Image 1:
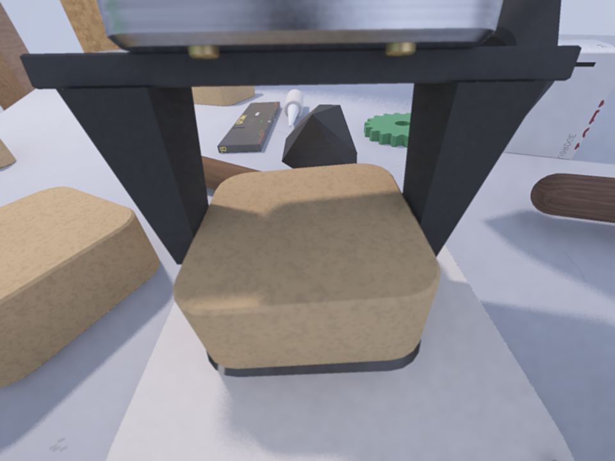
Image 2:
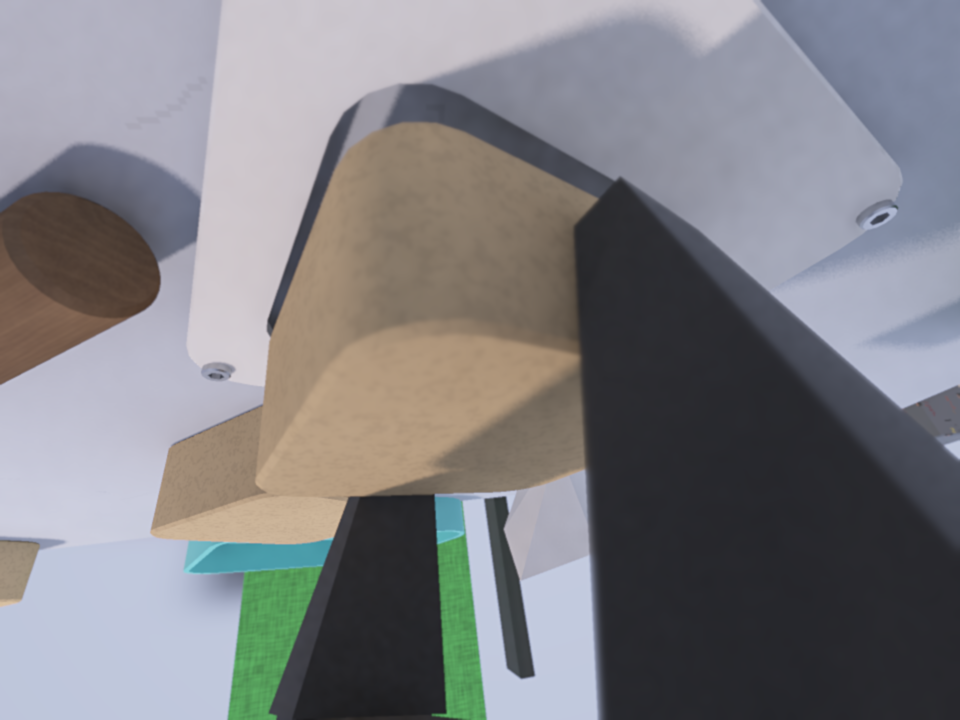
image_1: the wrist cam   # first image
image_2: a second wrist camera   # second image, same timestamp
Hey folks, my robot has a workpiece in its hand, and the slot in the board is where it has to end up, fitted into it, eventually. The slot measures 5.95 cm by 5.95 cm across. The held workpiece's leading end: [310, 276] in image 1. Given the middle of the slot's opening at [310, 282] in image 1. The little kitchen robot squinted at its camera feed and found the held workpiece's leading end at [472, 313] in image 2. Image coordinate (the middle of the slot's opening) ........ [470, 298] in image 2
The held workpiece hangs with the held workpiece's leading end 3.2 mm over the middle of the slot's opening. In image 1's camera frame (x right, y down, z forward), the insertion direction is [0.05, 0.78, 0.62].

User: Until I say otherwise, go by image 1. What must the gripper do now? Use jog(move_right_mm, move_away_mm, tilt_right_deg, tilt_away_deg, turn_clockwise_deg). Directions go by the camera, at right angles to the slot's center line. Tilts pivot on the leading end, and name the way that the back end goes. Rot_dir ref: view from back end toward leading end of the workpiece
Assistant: jog(0.0, -0.1, 2, 1, 0)
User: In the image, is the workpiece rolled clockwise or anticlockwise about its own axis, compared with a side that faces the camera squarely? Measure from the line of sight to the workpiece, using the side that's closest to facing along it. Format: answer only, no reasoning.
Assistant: clockwise
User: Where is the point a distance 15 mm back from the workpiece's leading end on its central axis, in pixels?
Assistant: [306, 242]
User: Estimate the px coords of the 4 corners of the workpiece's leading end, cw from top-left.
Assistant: [240, 228], [378, 217], [427, 356], [202, 368]
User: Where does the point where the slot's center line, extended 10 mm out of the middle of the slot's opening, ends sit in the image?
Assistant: [309, 261]
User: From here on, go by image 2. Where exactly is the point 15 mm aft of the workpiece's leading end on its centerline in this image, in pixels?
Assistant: [484, 392]
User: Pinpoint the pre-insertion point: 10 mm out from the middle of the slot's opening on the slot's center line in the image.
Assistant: [477, 346]
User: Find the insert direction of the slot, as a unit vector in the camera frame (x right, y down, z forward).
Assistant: [-0.13, -0.86, 0.48]
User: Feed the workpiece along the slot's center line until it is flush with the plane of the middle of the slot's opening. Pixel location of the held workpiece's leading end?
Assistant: [469, 298]
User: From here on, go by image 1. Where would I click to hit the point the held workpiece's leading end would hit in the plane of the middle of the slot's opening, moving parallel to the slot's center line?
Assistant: [310, 282]
